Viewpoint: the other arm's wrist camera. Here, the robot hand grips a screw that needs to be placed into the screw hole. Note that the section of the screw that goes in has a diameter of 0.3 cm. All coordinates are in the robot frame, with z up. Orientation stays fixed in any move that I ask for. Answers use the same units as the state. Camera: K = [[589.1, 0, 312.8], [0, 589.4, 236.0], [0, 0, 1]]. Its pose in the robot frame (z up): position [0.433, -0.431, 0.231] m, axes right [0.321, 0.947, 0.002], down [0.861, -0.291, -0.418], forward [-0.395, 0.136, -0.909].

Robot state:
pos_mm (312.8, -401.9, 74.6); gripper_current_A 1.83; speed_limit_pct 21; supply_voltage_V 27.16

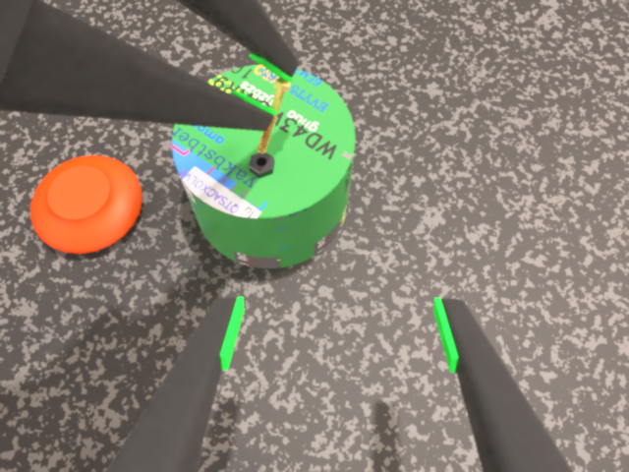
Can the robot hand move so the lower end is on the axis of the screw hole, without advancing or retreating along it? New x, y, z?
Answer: (313.2, -402.4, 74.6)

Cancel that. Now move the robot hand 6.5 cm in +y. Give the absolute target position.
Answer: (312.8, -336.9, 74.6)

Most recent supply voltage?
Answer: 27.16 V
